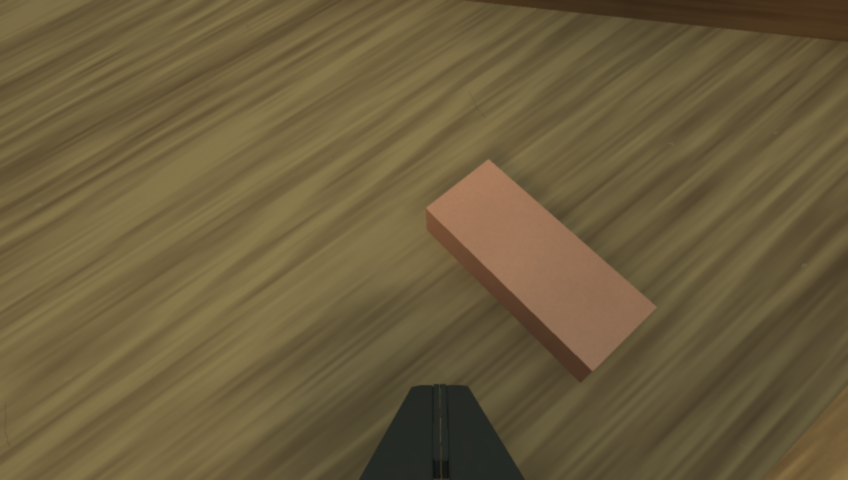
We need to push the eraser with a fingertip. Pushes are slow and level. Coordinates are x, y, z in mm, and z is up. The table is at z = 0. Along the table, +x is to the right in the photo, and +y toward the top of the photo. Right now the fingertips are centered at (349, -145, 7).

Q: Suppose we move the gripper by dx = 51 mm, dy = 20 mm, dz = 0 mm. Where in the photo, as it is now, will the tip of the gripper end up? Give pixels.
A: (639, 312)

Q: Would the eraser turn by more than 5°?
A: Yes.

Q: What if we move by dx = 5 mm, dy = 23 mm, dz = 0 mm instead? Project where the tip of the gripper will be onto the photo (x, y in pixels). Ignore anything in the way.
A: (456, 302)

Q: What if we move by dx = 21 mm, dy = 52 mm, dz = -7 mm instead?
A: (510, 214)
